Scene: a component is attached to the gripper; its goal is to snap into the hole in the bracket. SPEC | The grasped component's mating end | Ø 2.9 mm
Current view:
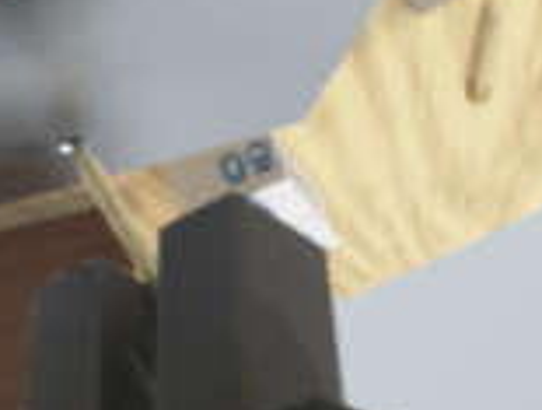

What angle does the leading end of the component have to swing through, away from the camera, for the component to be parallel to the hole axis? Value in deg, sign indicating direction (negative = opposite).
-12
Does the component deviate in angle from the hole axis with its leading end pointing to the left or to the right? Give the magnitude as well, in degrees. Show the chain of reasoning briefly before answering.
Leading end at (75, 145)
20 mm back along its center line: (150, 266)
If it were straight, that would be at (120, 289)
The difference has a component of 34.9 px to the right
At about 8.07 px/mm, that's 34.9 / 8.07 = 4.3 mm
Its back end leans asin(4.3 / 20) = 12° that way, so its leading end points to the left
Answer: left, 12°
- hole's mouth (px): (72, 143)
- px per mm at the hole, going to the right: 7.6
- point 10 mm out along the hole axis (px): (93, 214)
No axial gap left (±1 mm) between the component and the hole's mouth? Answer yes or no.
yes
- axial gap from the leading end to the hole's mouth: 0.2 mm
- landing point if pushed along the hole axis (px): (75, 144)
